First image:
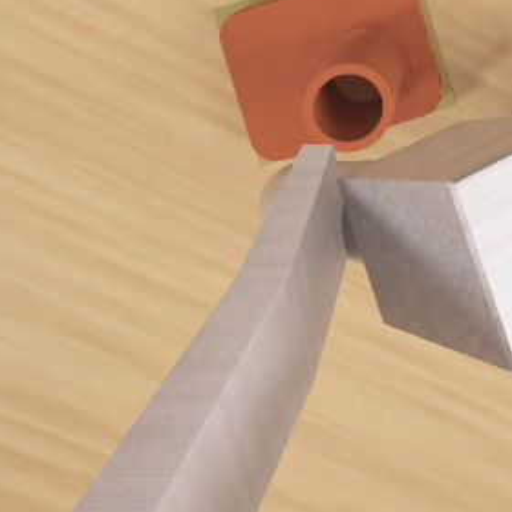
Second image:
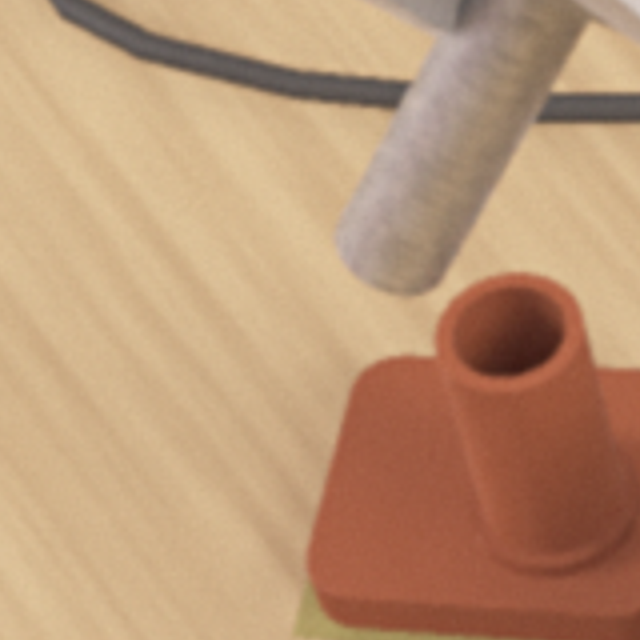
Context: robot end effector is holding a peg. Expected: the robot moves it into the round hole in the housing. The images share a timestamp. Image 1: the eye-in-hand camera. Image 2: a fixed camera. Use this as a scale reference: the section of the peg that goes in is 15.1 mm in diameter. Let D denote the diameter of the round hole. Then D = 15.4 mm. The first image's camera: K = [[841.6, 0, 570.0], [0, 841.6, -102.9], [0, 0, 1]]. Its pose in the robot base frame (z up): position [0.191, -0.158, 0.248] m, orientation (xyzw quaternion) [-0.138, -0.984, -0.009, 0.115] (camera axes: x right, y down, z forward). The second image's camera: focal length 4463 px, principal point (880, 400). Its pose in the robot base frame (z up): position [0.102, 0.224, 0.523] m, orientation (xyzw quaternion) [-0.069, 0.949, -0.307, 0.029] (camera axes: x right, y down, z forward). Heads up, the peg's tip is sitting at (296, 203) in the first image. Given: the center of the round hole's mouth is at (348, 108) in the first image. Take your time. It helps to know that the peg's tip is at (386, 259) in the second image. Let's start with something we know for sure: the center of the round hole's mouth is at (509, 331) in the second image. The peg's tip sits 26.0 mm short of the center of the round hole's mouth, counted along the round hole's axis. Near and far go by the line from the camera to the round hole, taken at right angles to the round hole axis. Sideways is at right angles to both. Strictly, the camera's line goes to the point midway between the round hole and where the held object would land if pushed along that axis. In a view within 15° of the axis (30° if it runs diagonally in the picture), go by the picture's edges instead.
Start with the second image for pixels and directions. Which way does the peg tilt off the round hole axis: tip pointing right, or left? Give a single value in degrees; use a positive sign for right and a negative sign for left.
-30
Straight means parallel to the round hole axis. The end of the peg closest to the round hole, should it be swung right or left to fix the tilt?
It should be swung right.
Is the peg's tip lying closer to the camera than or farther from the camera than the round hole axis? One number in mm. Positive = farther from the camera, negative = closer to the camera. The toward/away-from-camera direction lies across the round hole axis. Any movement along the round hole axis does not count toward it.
-4
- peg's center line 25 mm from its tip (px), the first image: (339, 207)
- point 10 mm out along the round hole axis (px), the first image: (342, 120)
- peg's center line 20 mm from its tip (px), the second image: (441, 159)
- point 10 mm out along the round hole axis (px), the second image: (496, 285)
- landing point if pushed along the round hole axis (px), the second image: (423, 382)
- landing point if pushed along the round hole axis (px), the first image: (316, 160)
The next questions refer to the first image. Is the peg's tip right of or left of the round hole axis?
left
